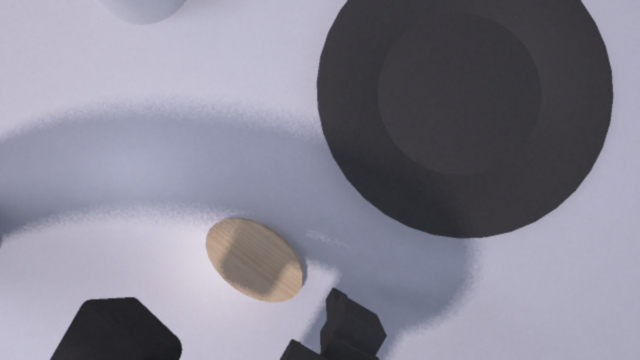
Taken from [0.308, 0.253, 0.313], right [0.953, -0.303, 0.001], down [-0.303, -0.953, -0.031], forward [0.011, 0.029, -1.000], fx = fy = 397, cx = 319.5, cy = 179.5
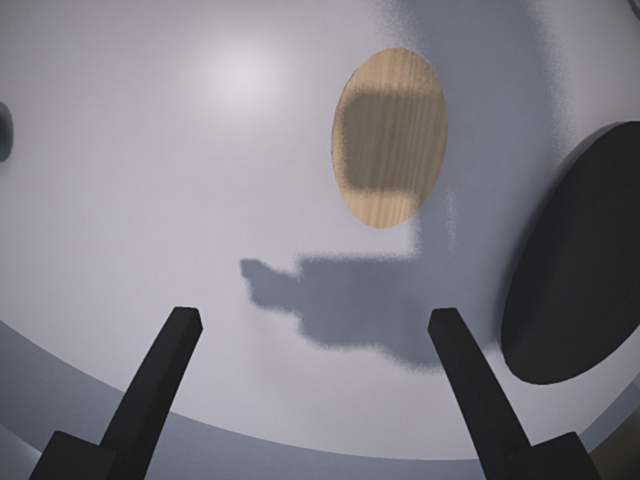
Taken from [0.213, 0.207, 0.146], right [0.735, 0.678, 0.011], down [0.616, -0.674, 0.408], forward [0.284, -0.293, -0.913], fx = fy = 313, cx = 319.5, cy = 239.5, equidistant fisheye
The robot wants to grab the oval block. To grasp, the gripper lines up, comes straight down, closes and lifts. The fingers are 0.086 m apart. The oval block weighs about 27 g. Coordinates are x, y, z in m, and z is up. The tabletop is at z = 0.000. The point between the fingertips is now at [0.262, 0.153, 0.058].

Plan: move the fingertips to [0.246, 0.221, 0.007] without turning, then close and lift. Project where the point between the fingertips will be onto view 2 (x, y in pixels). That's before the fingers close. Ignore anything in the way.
[393, 136]

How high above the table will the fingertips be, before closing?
0.007 m

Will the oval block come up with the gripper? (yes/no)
yes
